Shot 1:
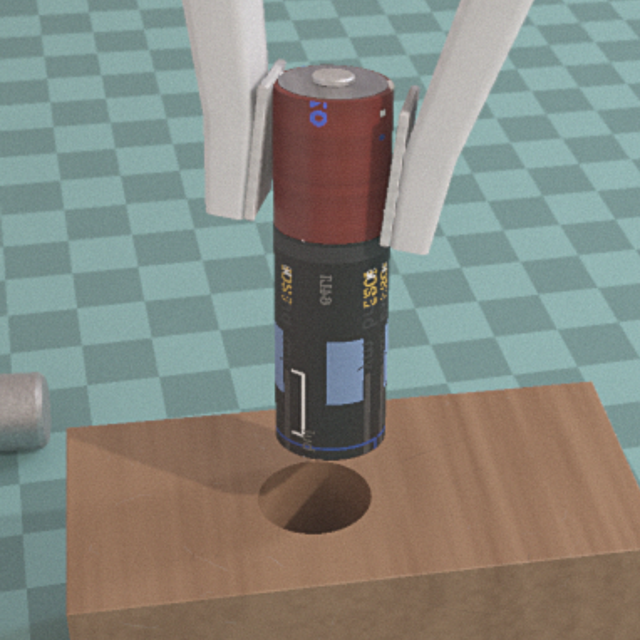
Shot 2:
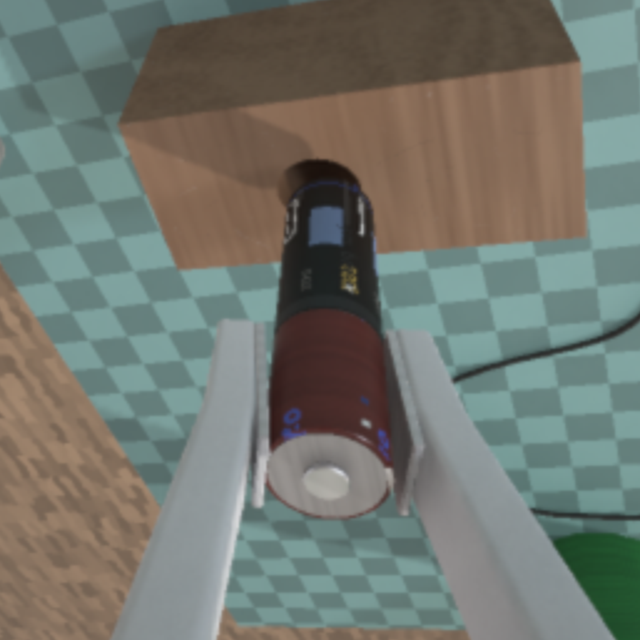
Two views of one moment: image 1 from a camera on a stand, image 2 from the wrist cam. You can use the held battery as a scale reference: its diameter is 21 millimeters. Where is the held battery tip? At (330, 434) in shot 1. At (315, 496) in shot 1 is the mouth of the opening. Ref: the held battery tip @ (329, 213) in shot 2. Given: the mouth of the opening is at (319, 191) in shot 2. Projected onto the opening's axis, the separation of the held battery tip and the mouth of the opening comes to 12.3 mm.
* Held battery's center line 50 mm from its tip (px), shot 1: (332, 190)
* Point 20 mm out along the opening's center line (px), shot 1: (313, 415)
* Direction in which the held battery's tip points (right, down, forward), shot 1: [-0.07, 0.88, 0.47]
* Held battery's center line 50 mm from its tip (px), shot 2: (327, 376)
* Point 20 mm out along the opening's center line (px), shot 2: (316, 248)
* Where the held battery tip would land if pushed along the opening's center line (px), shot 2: (330, 179)
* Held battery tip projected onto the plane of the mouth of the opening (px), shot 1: (331, 483)
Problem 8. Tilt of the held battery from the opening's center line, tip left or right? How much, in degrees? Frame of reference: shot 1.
Left, 1.1°
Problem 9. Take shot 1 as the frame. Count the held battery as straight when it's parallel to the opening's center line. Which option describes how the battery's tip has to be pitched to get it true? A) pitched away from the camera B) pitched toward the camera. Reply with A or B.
A
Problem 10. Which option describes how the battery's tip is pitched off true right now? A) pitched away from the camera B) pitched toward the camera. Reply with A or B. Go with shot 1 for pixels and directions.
B
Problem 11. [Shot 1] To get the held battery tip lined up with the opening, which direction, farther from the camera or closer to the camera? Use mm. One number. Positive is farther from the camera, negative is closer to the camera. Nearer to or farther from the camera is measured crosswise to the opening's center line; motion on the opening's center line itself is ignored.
-4.0
